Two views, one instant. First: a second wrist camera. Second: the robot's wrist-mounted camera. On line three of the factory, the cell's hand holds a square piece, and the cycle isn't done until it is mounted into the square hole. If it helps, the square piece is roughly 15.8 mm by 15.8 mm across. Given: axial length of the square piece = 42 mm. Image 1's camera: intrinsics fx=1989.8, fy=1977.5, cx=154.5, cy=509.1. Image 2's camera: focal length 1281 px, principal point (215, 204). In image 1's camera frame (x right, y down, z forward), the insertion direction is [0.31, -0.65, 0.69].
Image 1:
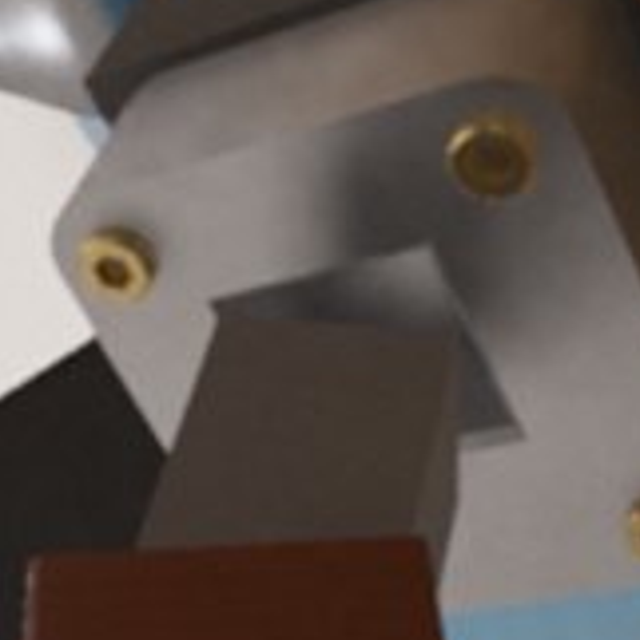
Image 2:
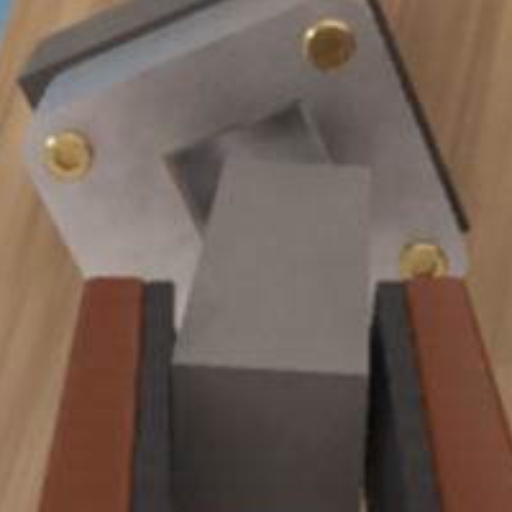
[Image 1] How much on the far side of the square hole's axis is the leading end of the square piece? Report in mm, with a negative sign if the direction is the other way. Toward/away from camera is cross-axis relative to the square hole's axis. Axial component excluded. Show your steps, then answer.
Image 1: tip at (342, 410), square hole at (367, 370)
Image 2: tip at (295, 228), square hole at (262, 192)
Let g be the gap along the axis, d the offset away from image 1's camera, and s the offset to the right in image 1
s ≈ -0.6 mm
In image 1 it looks 3.2 mm out along the axis: 0.64 g + 0.77 d = 3.2
In image 2 it looks 3.6 mm across the axis (right is positive): -0.94 d - 0.34 s = 3.6
Solving: g = 9.3 mm, d = -3.6 mm
So: -3.6
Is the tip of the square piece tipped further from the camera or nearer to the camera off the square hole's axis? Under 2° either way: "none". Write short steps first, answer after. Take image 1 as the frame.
If it were straight, the square piece would be seen about 41° from end-on
It's seen about 46° from end-on
Its tail end leans 46 - 41 = 5° further from the camera, so its tip points nearer to the camera
So: nearer
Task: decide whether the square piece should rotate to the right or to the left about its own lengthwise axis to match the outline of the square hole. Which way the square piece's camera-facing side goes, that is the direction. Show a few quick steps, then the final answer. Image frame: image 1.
Across its tip, its midline runs from (228, 399) to (458, 422)
Matched to the square hole, that would run from (242, 433) to (448, 386)
So it's rolled about 24° to the right
So: left
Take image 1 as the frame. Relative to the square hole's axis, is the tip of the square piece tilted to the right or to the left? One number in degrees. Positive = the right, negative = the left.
-4
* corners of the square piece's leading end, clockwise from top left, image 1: (219, 312), (458, 334), (458, 503), (237, 478)
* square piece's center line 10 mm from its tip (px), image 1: (312, 516)
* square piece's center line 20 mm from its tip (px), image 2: (284, 317)
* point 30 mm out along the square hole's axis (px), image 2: (265, 307)
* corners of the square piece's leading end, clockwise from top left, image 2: (225, 160), (370, 166), (364, 294), (225, 287)
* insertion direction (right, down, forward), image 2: [0.02, -0.38, 0.93]
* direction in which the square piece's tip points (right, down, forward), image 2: [0.11, -0.42, 0.90]
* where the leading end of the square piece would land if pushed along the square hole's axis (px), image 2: (293, 197)
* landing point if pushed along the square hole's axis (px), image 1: (374, 330)
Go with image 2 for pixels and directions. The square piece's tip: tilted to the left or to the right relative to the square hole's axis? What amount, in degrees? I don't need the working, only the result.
5° right
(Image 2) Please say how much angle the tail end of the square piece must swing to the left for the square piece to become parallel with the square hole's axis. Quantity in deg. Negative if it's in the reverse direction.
-5
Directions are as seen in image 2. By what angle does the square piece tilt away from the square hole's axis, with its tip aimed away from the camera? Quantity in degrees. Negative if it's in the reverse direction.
-2
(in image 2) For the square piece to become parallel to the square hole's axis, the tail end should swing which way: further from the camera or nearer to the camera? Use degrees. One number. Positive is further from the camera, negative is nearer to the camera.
-2
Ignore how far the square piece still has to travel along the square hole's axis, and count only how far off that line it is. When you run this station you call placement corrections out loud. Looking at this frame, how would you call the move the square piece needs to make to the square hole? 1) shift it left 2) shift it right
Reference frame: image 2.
1
